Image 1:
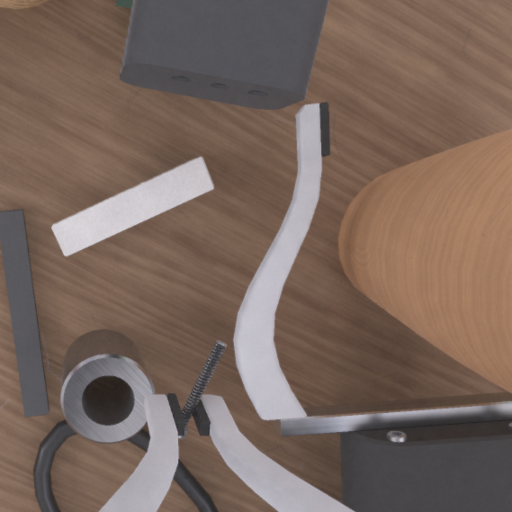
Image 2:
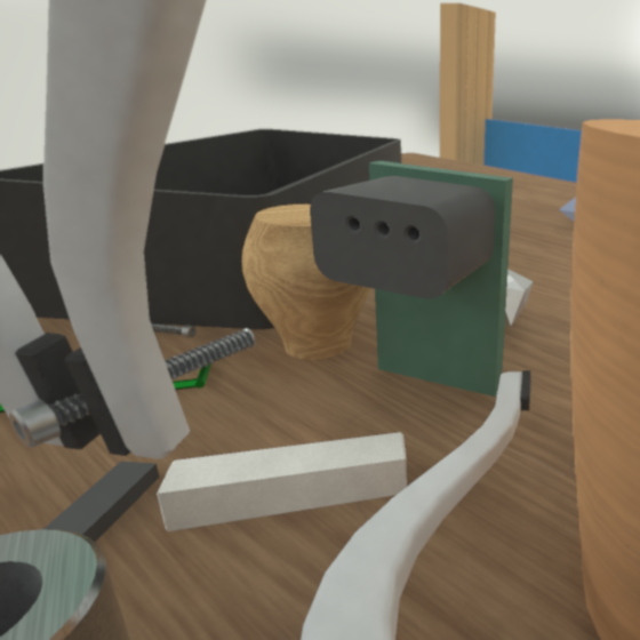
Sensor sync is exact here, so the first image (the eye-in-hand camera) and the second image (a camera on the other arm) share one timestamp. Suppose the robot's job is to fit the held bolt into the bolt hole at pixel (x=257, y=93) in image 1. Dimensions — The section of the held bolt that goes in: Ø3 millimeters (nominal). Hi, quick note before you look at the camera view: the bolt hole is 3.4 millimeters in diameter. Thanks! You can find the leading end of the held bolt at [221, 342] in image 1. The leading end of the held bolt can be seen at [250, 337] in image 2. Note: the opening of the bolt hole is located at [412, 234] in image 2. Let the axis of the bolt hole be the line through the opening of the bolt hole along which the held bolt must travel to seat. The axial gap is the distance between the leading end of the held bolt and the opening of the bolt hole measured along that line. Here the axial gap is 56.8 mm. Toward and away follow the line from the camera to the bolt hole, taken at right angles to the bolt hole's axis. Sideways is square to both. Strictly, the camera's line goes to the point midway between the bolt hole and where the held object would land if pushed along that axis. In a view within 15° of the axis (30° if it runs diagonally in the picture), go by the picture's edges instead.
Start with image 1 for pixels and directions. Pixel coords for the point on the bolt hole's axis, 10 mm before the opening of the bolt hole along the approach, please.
[247, 140]
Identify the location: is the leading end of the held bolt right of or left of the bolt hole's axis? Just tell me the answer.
right
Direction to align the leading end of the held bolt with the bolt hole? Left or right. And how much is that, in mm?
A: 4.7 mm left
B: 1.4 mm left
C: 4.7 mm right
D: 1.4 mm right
A
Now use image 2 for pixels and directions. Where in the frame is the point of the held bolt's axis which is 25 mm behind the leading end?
[34, 424]
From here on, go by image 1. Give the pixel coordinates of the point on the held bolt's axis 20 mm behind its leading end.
[186, 413]
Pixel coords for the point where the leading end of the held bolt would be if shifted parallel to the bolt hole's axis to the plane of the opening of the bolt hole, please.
[279, 98]
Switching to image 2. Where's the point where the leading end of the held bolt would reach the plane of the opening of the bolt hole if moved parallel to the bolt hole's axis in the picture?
[431, 243]
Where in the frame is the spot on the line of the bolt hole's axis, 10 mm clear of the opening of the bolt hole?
[390, 244]
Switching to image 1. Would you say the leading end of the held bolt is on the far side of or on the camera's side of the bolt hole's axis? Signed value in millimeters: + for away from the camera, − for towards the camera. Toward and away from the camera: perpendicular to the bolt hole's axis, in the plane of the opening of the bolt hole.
3.0
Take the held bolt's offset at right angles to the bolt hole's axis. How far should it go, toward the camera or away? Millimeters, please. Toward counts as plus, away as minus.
+3.0 mm
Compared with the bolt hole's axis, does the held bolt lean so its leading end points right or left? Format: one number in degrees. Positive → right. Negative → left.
12.7
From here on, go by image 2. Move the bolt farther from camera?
Yes
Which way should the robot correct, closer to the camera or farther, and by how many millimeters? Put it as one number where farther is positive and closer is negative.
+3.8 mm
